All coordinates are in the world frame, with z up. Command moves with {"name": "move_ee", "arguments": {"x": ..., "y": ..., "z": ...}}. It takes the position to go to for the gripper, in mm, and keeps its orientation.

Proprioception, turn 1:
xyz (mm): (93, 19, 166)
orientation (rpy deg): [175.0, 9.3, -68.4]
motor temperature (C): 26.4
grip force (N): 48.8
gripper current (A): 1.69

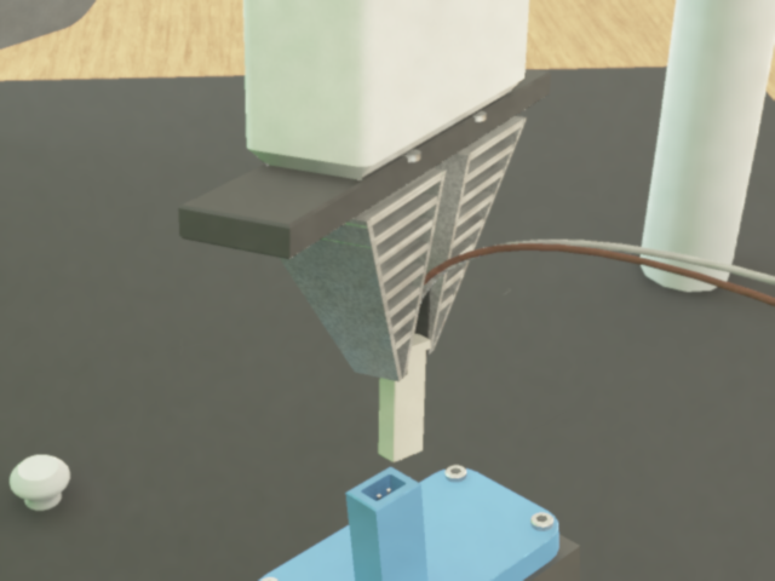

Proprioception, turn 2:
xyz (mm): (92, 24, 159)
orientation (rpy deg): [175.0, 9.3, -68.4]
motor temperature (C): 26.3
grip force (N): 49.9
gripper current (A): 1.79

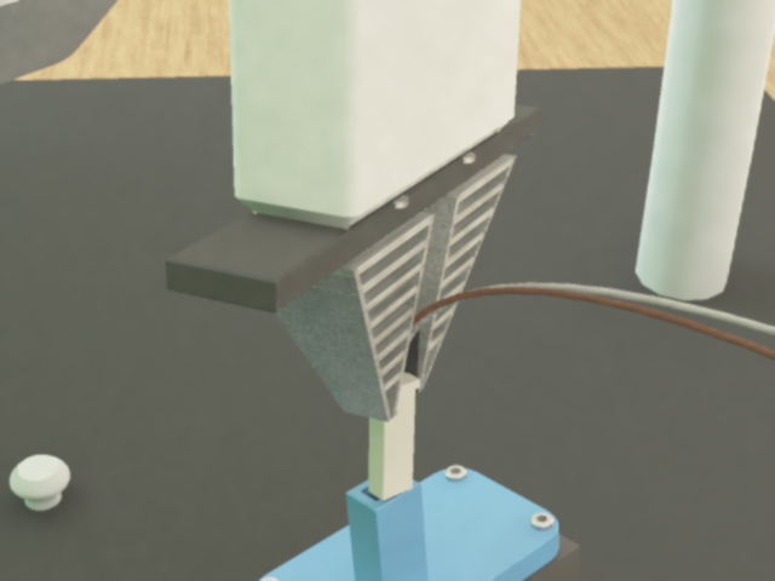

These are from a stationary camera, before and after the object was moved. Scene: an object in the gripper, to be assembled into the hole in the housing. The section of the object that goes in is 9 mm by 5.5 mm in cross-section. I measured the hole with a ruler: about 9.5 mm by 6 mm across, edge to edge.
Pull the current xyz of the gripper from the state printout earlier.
(92, 24, 159)
